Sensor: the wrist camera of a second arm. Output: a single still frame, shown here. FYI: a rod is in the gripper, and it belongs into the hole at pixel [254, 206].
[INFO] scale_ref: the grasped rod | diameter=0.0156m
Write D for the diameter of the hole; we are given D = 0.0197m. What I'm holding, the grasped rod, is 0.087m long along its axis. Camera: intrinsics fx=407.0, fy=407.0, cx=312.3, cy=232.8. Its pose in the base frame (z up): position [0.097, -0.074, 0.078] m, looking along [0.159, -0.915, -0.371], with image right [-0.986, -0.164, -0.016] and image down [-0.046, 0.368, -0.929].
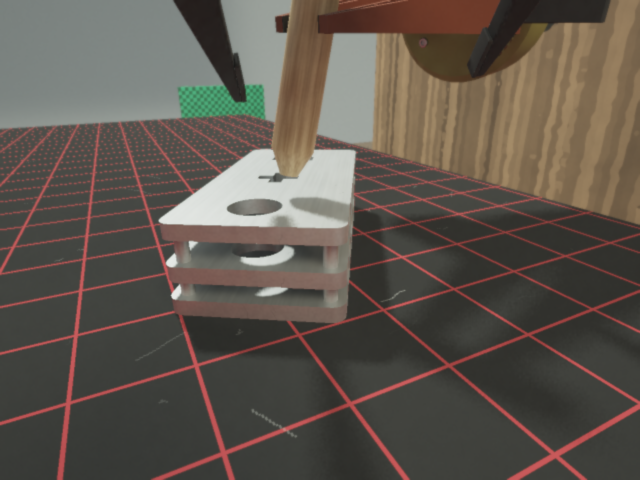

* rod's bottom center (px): [288, 174]
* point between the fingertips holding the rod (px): [300, 24]
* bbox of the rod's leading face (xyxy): [279, 172, 297, 177]
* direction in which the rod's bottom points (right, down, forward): [-0.17, 0.94, 0.29]
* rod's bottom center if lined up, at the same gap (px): [253, 183]
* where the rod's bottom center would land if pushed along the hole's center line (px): [289, 196]
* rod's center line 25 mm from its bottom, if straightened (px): [286, 104]
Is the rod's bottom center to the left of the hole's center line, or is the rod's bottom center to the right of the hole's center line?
right
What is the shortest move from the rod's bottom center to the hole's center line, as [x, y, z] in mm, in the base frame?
[9.5, 13.7, 0.0]
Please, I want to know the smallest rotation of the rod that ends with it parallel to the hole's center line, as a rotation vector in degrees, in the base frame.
[-7, 10, 0]
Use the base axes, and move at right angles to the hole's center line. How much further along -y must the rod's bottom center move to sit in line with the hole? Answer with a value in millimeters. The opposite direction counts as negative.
-13.7
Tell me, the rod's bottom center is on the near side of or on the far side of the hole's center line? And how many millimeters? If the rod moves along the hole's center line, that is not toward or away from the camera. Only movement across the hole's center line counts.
10.7 mm to the far side
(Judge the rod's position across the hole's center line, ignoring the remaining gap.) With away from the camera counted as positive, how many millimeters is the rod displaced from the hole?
10.7 mm
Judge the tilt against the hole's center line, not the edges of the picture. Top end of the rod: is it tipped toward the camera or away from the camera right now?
away
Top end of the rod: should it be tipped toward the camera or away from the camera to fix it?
toward
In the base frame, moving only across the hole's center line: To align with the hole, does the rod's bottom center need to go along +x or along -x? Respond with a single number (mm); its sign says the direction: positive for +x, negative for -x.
9.5
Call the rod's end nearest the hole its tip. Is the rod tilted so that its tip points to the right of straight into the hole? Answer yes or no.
no
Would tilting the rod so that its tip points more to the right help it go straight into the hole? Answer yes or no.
yes
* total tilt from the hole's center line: 11.6°
